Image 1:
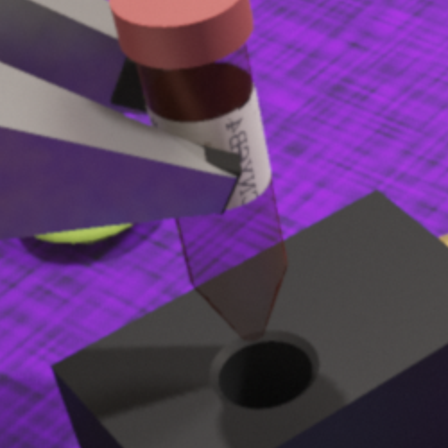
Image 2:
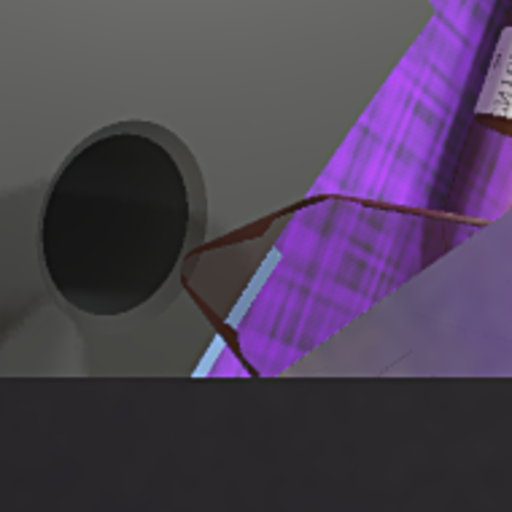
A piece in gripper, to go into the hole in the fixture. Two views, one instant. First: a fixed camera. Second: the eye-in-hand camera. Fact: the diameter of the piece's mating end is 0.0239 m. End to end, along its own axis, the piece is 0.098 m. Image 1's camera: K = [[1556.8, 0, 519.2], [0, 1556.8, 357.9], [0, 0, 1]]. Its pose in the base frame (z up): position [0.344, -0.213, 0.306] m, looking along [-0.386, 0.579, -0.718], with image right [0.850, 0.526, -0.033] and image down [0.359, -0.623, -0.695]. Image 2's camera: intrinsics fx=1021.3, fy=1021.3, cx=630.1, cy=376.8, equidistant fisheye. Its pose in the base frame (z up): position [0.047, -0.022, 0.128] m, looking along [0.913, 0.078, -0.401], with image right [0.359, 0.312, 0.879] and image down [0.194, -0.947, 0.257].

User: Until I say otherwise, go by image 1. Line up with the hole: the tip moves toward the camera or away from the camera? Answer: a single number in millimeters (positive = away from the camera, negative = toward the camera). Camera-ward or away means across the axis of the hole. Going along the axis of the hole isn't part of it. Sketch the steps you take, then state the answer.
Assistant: Image 1: tip at (252, 333), hole at (264, 369)
Image 2: tip at (198, 270), hole at (126, 228)
Let g be the gap along the axis, d the offset away from image 1's camera, and s the offset to the right in image 1
s ≈ -1.1 mm
In image 1 it looks 9.4 mm out along the axis: 0.71 g + 0.71 d = 9.4
In image 2 it looks 10.2 mm out along the axis: 0.6 g - 0.54 d + 0.59 s = 10.2
Solving: g = 15.8 mm, d = -2.5 mm
Final answer: 2.5
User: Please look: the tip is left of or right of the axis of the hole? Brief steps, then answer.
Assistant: Tip at (252, 333), hole at (264, 369)
Gap along the axis ≈ 15.9 mm
Pushed straight in, it lands at (261, 376)
Its miss has a component of 4.2 px left
Scale that way ≈ 3.89 px/mm
Offset = 4.2 / 3.89 = 1.1 mm
Final answer: Left
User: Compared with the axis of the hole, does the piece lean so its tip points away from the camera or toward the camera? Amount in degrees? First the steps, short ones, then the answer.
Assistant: If it were straight, the piece would be seen about 46° from end-on
It's seen about 49° from end-on
Its back end leans 49 - 46 = 3° away from the camera, so its tip points toward the camera
Final answer: Toward, 3 degrees
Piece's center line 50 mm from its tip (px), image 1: (217, 174)
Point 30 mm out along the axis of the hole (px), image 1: (246, 285)
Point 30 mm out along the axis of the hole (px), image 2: (276, 271)
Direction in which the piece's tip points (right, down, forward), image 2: [-0.88, -0.22, 0.42]
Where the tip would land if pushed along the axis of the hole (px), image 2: (126, 248)
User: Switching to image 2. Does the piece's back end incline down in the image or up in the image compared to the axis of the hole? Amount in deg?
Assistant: Up, 2 degrees
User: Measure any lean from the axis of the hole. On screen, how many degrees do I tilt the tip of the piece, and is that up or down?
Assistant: 2°, up
